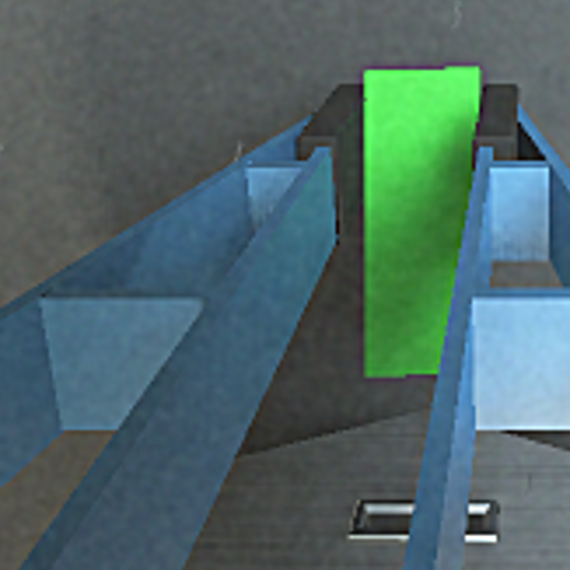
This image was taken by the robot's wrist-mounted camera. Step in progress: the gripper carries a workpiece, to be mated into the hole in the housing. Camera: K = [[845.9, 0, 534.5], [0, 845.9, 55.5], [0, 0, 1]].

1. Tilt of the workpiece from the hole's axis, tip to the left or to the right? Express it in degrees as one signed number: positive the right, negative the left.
-2

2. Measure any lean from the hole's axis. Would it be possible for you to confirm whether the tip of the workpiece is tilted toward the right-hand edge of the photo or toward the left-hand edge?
It is tilted toward the left-hand edge.

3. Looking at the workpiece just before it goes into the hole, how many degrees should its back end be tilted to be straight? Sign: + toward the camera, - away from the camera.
+22°
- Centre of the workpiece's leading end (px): [425, 372]
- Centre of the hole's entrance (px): [424, 517]
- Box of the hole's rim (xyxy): [363, 508, 484, 525]
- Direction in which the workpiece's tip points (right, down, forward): [0.02, 0.99, -0.11]
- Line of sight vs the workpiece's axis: 76°

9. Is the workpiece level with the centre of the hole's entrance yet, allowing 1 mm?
No
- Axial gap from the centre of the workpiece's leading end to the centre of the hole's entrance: 23 mm
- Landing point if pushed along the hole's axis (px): [430, 511]
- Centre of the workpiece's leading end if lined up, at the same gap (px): [419, 377]
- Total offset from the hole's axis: 1 mm
